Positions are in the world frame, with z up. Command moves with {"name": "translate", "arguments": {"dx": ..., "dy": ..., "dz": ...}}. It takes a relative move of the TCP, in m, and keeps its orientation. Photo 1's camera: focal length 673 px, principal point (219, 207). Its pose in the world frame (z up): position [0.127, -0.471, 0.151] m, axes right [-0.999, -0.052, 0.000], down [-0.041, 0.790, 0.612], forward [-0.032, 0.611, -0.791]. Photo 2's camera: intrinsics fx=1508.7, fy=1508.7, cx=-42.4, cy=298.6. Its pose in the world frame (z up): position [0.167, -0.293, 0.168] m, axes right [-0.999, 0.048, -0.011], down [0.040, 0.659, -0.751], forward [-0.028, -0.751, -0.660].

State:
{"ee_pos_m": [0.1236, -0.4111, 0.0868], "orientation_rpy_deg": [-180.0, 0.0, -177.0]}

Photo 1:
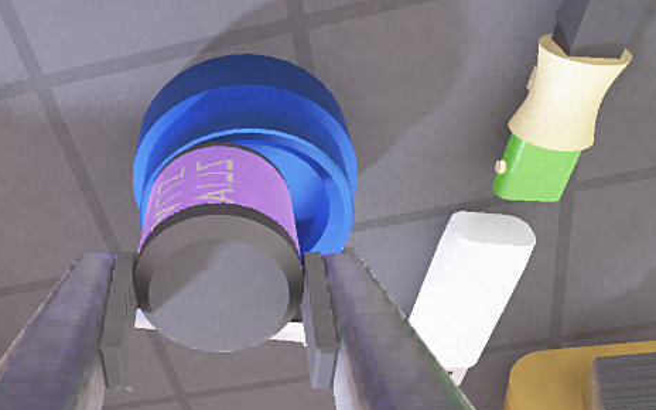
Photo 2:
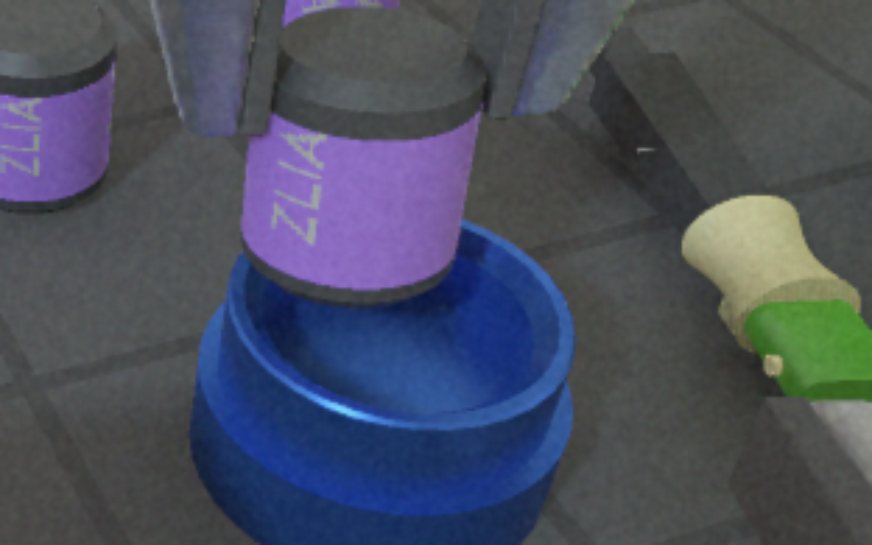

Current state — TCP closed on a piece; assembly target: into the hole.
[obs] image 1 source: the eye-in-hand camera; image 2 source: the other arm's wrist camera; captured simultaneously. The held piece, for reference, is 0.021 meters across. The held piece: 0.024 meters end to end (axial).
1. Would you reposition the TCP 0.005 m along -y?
{"name": "translate", "arguments": {"dx": 0.0000, "dy": -0.0050, "dz": 0.0000}}
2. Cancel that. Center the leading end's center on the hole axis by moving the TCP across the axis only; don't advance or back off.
{"name": "translate", "arguments": {"dx": -0.0045, "dy": 0.0053, "dz": 0.0000}}
